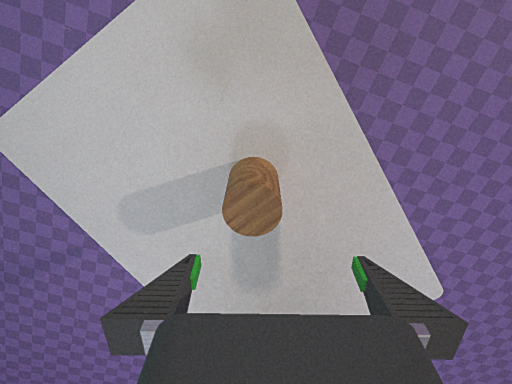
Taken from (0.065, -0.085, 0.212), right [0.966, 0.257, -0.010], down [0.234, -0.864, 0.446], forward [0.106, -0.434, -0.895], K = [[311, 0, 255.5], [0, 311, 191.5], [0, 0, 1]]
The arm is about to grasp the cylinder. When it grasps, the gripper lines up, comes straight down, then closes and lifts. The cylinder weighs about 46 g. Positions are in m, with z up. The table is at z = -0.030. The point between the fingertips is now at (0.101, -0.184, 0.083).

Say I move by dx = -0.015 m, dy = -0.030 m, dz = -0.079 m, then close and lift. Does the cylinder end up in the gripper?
No
